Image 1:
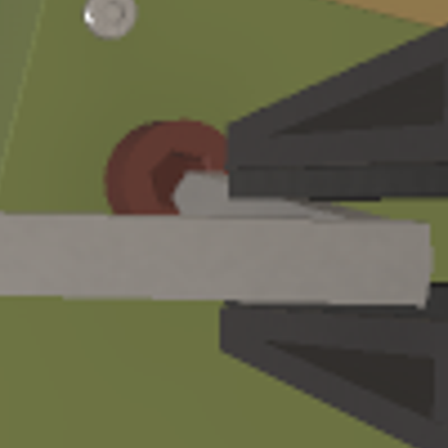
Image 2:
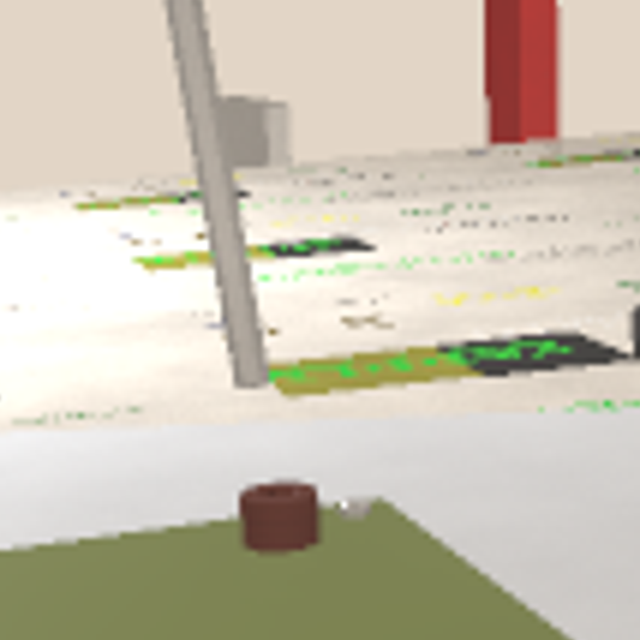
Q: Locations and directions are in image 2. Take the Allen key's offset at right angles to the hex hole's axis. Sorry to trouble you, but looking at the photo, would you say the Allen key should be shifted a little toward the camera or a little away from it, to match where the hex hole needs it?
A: toward
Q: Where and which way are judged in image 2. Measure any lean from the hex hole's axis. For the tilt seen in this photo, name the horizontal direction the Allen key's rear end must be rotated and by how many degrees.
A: Right, 6°
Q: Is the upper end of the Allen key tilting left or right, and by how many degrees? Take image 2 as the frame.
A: Left, 6 degrees
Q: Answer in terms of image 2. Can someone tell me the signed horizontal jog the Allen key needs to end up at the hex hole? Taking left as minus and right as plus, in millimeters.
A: +2.2 mm
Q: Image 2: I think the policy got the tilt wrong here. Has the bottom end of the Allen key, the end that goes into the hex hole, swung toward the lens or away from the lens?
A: toward
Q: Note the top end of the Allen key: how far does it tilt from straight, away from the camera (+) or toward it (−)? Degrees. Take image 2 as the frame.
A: 9°
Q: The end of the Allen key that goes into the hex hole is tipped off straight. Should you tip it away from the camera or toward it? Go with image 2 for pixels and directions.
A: away
